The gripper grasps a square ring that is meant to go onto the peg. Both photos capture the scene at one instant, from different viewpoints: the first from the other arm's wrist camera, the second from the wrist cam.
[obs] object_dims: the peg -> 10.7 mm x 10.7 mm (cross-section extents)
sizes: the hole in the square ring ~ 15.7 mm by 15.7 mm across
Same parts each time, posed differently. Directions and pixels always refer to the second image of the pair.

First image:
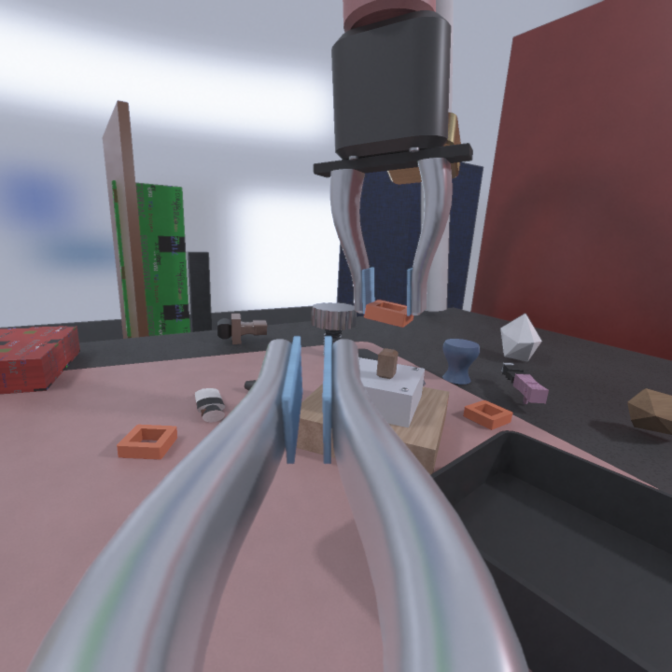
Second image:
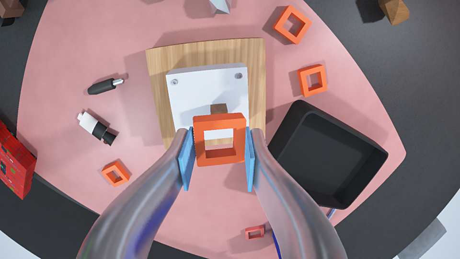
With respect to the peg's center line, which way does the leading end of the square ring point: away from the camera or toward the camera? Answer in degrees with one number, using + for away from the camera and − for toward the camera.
0
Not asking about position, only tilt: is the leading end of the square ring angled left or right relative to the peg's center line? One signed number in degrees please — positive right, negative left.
-6
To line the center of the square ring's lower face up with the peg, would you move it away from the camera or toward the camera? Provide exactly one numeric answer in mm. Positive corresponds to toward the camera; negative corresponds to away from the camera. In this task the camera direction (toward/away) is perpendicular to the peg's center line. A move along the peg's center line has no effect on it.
-0.7
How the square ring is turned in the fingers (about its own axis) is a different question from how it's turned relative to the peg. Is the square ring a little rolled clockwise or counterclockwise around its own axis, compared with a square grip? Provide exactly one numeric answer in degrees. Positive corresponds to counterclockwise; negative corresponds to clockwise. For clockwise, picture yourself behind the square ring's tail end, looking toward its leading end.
0
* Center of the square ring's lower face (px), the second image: (218, 136)
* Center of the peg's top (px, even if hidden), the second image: (220, 120)
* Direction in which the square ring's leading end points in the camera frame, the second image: [-0.19, -0.44, 0.88]
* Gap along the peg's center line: 20.4 mm

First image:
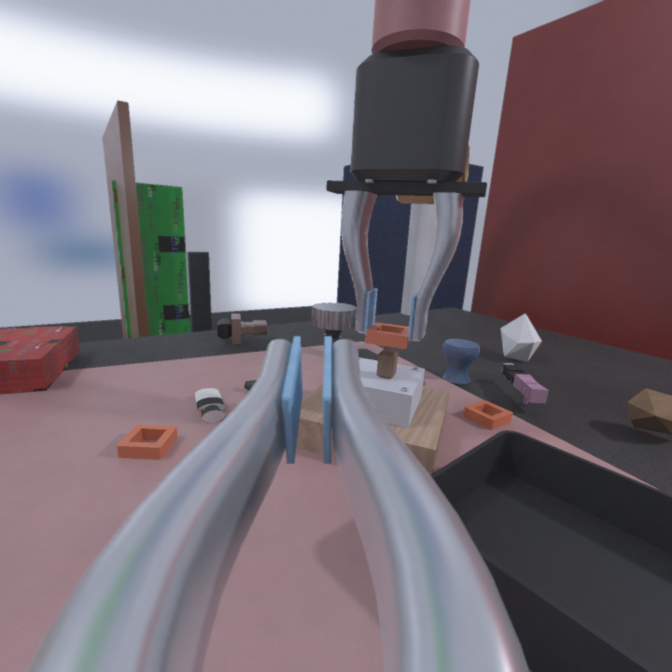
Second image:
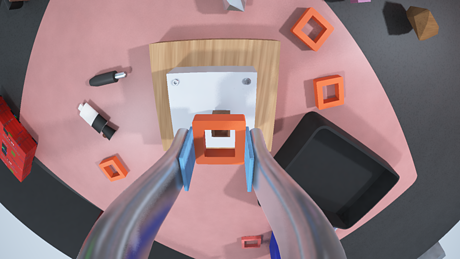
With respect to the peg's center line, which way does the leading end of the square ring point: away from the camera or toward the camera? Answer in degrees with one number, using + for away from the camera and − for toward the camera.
0
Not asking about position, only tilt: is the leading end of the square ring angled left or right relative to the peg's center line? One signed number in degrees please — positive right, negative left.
0
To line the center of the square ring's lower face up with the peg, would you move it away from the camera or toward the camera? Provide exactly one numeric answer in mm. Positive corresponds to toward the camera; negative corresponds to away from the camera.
0.0
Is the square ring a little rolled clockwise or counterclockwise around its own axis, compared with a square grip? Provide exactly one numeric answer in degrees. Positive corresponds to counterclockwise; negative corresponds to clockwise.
0
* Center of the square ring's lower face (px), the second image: (220, 135)
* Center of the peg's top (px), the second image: (220, 130)
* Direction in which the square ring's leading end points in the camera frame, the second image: [0.00, -0.47, 0.88]
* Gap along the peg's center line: 6.1 mm

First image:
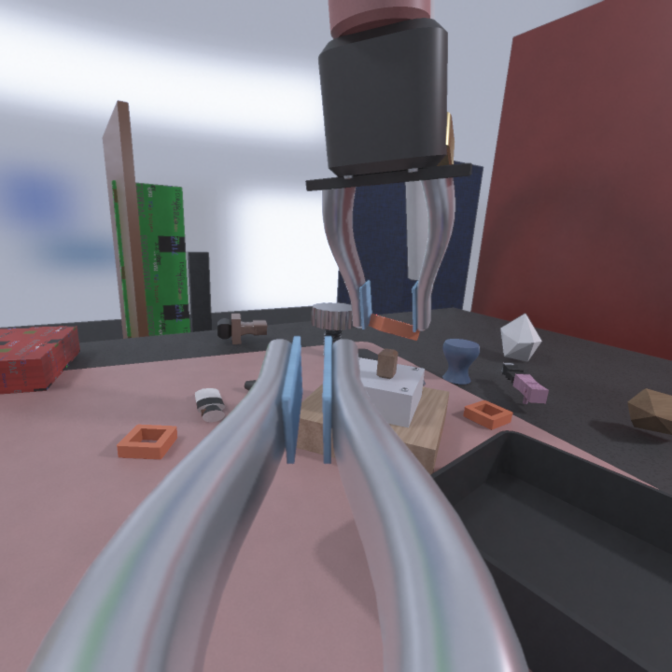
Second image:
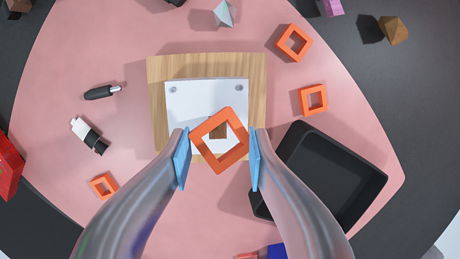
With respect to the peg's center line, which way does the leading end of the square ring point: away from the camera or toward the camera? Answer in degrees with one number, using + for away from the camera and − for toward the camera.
12
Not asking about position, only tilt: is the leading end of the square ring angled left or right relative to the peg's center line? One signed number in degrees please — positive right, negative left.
-10
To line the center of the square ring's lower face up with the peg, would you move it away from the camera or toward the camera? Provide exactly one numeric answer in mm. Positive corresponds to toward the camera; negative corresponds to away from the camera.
-0.2
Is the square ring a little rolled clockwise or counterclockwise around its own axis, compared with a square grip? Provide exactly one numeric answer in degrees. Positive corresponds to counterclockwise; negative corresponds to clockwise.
34
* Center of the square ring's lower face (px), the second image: (220, 138)
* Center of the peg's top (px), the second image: (217, 131)
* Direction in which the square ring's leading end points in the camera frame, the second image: [-0.24, -0.09, 0.97]
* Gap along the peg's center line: 11.8 mm
